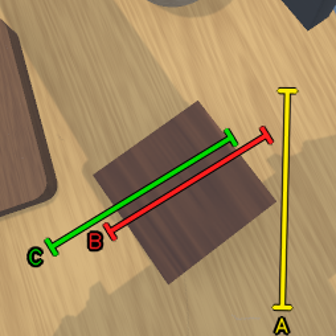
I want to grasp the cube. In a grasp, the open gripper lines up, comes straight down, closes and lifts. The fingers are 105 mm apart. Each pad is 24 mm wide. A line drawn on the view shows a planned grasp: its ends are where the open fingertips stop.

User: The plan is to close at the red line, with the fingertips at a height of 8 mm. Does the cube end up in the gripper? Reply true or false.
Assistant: true
